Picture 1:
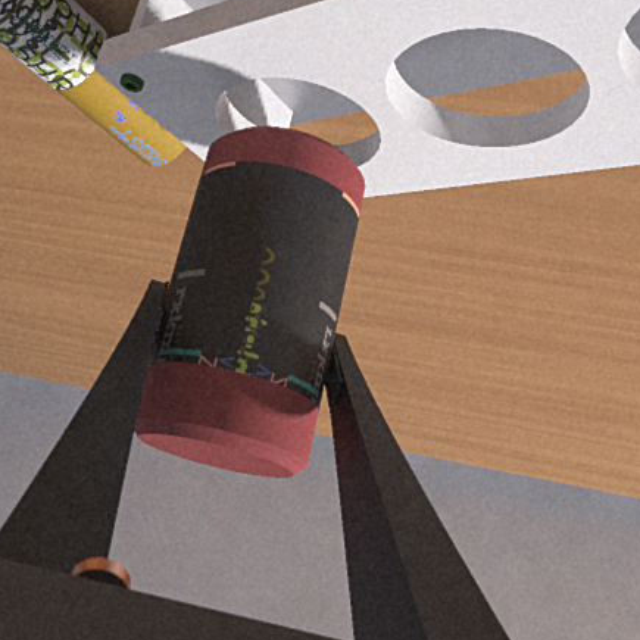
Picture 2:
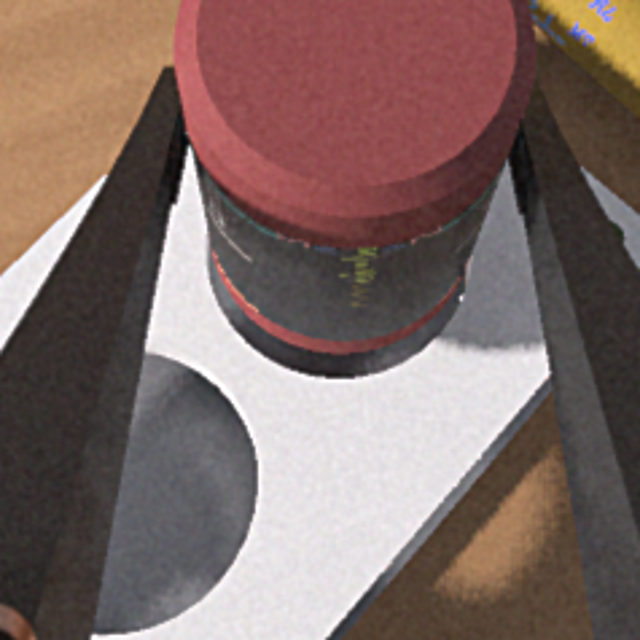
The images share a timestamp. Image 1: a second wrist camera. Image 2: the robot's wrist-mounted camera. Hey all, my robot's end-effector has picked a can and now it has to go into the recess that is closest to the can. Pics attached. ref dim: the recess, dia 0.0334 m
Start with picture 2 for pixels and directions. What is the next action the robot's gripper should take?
It's lined up and straight, so push it straight in.
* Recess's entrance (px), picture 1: (297, 129)
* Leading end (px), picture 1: (287, 165)
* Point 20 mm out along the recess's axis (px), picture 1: (275, 218)
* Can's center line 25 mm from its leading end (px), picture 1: (258, 282)
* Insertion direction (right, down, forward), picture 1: [0.22, -0.91, 0.34]
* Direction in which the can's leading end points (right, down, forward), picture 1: [0.23, -0.91, 0.34]
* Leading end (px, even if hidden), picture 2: (341, 226)
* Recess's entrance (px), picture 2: (339, 244)
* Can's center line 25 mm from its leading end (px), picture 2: (346, 158)
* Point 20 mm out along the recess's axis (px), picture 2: (342, 196)
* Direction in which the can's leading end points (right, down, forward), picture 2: [-0.04, 0.40, 0.91]
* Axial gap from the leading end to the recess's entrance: 8 mm
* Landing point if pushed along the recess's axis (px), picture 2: (339, 245)
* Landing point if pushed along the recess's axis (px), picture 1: (296, 128)
